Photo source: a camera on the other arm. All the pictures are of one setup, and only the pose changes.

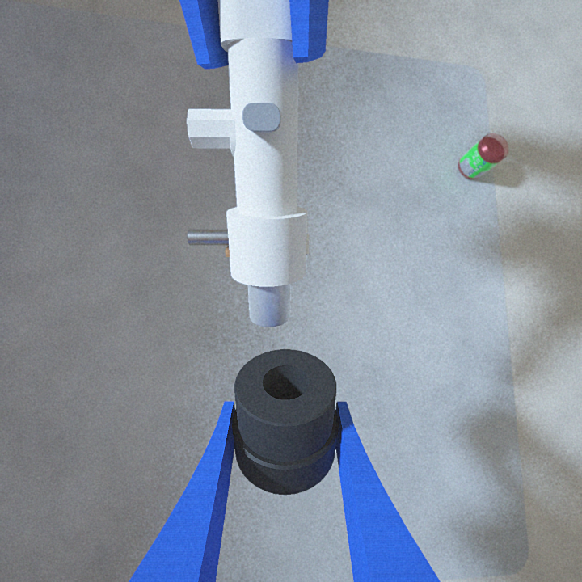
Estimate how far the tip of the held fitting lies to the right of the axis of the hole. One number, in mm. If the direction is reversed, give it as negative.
-3.6
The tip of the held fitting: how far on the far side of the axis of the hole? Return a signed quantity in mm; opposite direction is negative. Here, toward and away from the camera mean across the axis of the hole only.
8.2
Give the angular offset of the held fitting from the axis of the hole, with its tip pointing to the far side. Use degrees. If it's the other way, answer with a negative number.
-7
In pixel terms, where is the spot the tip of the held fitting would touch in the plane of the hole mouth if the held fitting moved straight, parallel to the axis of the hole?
(270, 358)
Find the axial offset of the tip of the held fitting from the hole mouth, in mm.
12.9

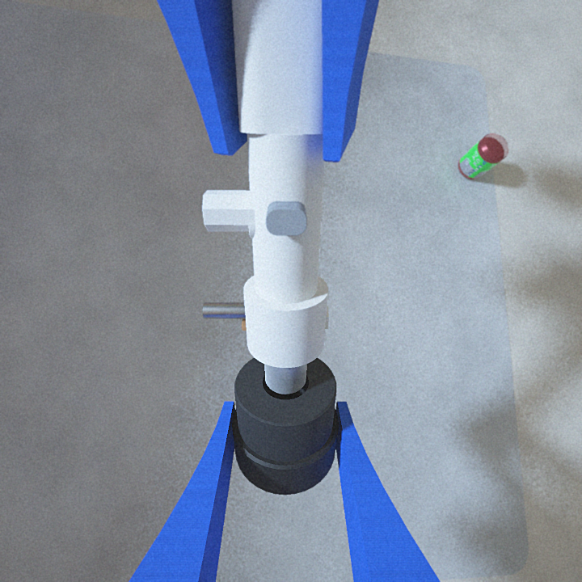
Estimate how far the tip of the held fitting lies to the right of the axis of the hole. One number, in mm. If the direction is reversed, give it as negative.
0.0
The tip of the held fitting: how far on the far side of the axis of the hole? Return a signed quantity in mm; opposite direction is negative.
0.0
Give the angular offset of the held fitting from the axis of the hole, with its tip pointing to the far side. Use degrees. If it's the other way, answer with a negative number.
0
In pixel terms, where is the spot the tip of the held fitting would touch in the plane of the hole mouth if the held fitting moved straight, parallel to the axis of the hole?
(285, 381)
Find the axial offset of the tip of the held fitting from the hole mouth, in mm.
0.7

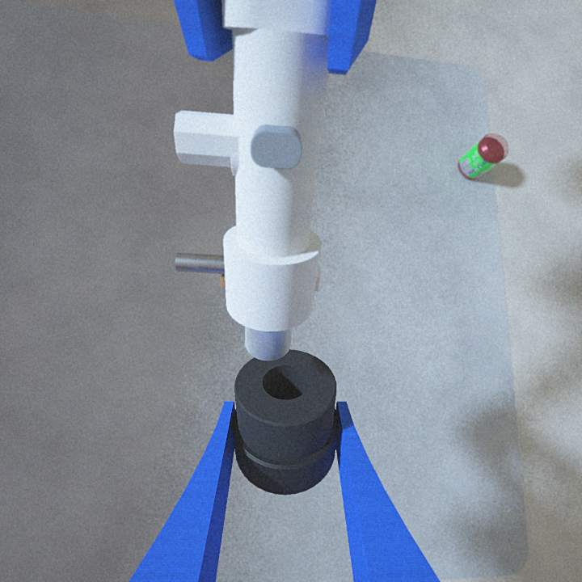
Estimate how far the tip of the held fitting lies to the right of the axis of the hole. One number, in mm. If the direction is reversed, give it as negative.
-3.9
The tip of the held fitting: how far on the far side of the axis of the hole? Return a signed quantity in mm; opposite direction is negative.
-1.3
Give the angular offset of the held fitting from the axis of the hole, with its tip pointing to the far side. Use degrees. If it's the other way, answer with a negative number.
5
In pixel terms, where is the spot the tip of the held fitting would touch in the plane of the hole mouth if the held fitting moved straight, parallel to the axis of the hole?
(269, 386)
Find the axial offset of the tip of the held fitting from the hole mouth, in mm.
12.3

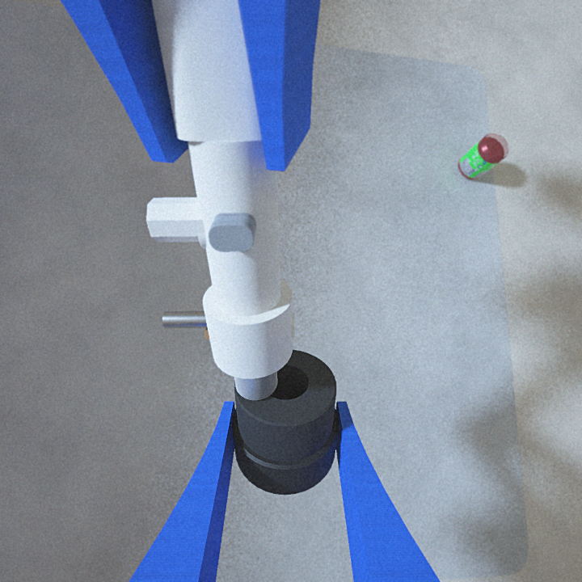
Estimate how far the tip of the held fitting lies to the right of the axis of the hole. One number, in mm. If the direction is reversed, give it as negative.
-6.8
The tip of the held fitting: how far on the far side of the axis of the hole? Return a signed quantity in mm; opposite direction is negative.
-1.3
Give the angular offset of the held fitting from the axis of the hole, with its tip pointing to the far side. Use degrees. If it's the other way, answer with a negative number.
4
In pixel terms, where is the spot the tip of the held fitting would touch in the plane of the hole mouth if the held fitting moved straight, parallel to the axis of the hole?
(256, 386)
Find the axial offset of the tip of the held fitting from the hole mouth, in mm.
1.0
